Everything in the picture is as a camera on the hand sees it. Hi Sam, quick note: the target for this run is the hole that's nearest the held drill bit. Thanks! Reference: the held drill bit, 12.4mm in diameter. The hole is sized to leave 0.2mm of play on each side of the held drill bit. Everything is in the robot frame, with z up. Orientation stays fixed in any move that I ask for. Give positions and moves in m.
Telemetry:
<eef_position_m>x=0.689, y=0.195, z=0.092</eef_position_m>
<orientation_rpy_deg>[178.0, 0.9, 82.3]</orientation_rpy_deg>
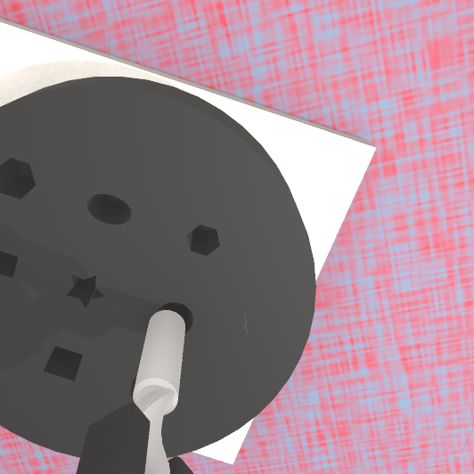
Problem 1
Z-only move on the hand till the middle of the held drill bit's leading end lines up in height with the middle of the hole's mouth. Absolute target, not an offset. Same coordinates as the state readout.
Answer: x=0.689, y=0.195, z=0.092

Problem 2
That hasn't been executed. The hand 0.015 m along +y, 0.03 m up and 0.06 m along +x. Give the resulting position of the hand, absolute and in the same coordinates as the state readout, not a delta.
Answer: x=0.749, y=0.210, z=0.122
